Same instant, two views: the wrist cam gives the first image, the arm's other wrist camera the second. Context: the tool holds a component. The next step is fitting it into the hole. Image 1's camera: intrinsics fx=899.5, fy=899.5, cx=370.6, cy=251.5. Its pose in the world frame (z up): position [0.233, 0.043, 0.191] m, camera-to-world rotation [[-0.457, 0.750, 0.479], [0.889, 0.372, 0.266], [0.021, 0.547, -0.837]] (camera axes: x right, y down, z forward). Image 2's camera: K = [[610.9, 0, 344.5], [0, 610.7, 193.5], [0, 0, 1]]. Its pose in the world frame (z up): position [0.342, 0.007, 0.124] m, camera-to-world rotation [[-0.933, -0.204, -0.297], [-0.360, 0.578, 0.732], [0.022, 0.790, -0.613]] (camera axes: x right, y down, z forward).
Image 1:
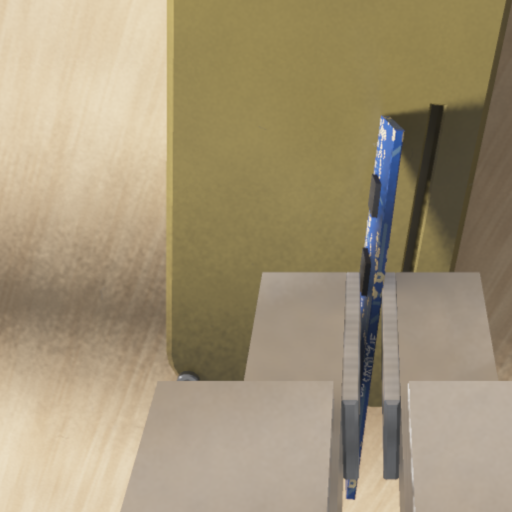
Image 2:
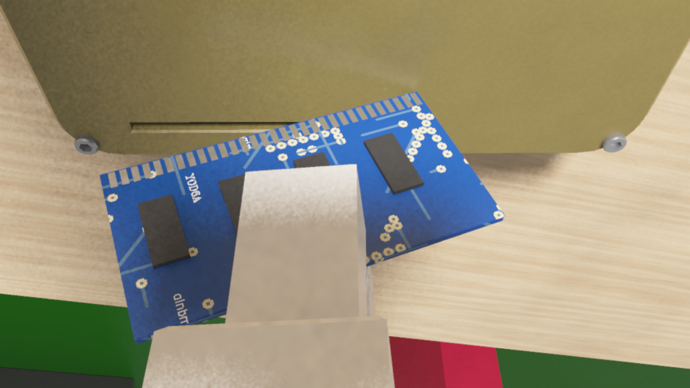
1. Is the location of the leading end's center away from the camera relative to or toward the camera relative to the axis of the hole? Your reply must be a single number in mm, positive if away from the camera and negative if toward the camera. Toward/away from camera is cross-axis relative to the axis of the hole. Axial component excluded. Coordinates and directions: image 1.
-1
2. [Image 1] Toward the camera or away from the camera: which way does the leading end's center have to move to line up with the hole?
away
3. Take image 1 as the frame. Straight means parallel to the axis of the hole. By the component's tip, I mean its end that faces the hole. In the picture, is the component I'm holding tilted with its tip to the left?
Yes
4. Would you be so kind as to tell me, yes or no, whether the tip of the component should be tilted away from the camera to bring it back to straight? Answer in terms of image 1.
No
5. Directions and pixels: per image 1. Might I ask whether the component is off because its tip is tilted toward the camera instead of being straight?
No
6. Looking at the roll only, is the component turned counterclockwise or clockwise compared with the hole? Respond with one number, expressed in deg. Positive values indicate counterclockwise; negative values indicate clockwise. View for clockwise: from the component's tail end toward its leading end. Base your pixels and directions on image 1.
-1
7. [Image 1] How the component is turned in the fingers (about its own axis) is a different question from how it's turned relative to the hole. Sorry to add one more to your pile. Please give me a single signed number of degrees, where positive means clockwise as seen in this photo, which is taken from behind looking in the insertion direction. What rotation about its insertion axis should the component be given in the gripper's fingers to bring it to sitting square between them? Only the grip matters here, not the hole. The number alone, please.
-7
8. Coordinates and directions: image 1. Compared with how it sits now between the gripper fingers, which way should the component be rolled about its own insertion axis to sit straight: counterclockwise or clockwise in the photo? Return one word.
counterclockwise
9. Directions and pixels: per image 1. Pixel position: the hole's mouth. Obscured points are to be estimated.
[413, 244]
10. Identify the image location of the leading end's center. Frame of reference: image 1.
[365, 273]
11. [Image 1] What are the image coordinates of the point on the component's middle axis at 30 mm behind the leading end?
[372, 315]
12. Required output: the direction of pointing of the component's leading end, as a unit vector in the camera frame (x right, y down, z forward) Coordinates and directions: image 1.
[-0.05, -0.21, 0.98]
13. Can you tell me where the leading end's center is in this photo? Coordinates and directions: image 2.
[269, 132]
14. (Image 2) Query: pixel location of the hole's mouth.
[279, 127]
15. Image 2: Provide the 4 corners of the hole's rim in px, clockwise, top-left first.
[130, 123], [424, 122], [423, 130], [133, 131]
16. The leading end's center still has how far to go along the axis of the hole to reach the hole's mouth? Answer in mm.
11 mm
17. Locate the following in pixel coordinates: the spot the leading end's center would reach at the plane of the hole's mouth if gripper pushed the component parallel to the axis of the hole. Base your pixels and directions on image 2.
[272, 91]
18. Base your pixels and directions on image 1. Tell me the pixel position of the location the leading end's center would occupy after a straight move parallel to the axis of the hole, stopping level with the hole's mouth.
[364, 243]
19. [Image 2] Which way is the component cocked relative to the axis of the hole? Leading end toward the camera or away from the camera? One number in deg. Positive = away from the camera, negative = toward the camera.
4
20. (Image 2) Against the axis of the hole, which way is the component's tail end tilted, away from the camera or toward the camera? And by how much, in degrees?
toward, 4 degrees
